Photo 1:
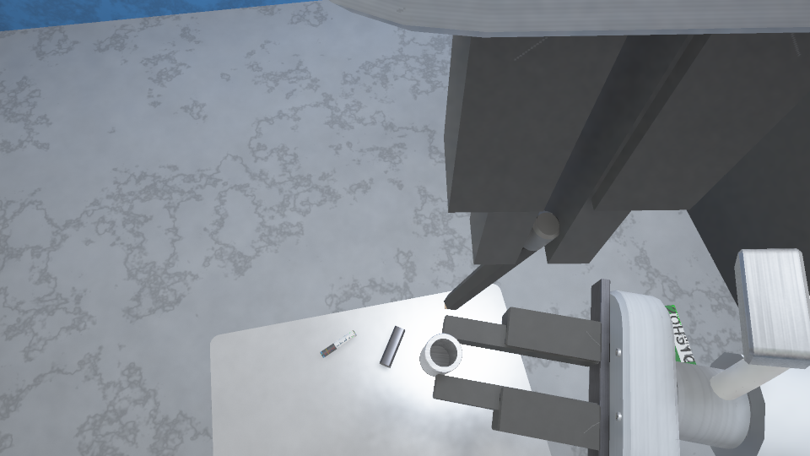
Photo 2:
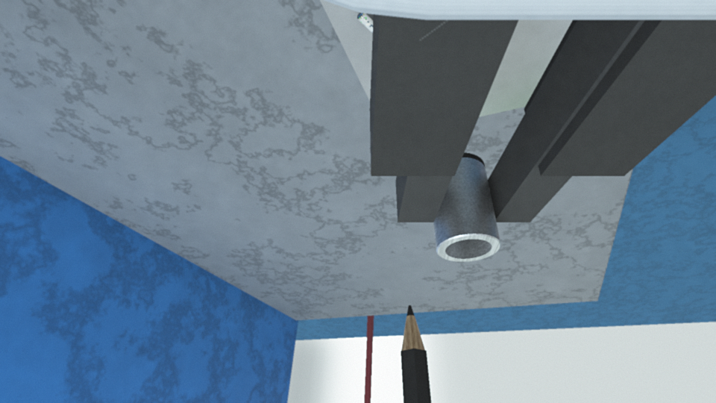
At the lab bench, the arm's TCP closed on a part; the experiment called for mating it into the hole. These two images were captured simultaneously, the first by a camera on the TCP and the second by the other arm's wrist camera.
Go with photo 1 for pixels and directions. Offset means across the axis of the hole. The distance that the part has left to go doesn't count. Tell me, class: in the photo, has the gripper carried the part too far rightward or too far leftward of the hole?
It has carried it too far leftward.
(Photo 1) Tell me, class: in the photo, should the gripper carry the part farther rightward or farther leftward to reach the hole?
It should carry it farther rightward.
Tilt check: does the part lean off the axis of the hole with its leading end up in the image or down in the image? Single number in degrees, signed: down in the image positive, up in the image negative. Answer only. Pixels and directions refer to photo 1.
-1
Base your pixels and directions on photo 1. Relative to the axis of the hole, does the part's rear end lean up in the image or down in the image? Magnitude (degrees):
Down, 1 degree
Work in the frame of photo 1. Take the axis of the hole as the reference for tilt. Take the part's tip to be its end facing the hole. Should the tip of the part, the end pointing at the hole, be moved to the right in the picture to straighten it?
Yes
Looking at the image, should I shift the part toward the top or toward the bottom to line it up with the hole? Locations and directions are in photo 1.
Shift it toward the bottom of the image.
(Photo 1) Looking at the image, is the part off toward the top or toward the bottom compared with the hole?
It's off toward the top of the image.
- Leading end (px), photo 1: (444, 308)
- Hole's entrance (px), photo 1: (443, 352)
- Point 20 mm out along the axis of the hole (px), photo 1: (448, 348)
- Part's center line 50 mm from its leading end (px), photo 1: (471, 286)
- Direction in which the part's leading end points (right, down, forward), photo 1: [-0.16, 0.36, 0.92]
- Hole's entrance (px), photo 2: (468, 249)
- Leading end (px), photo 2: (409, 305)
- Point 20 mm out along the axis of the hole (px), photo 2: (477, 305)
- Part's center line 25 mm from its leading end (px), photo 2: (415, 384)
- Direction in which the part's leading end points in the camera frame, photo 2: [0.01, -0.79, 0.62]
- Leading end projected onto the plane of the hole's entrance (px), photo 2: (406, 255)
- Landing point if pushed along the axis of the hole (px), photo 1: (440, 314)
